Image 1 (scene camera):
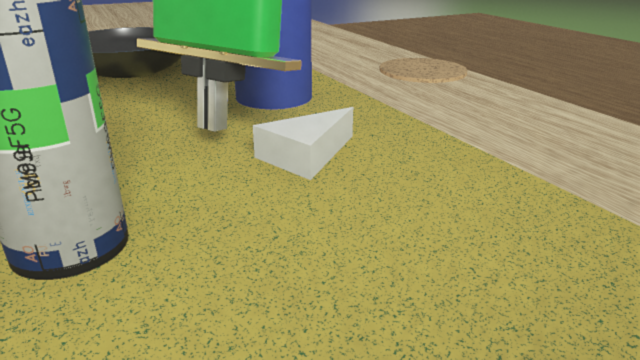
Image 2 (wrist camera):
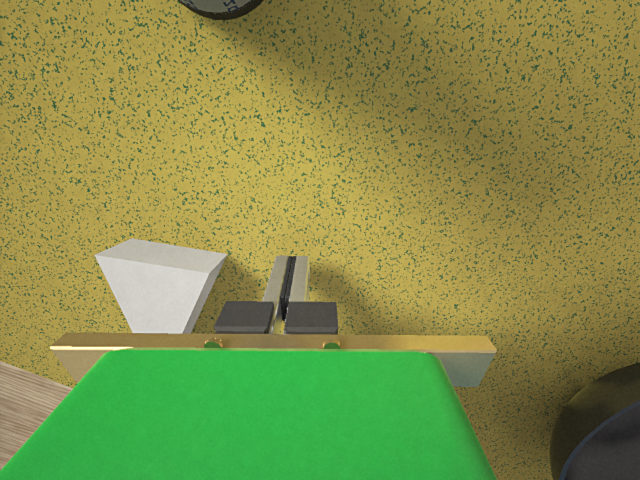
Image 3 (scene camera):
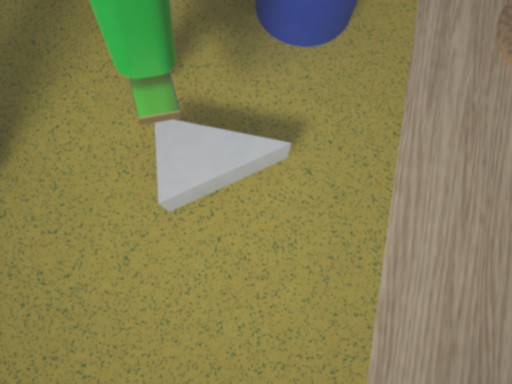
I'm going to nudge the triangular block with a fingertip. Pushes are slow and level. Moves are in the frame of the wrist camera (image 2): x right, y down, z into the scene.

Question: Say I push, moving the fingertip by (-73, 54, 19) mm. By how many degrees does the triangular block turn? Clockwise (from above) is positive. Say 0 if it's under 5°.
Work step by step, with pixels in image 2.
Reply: The push goes from (293, 267) to (170, 356).
In image 2, it goes mostly left.
The center of mass is at (168, 297).
The push's line passes below the center of mass.
Pushing left, below the center of mass, turns it clockwise.
Answer: 15

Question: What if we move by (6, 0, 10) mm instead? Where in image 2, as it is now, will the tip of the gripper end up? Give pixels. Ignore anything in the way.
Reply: (305, 264)

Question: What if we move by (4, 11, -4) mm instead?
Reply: (299, 291)
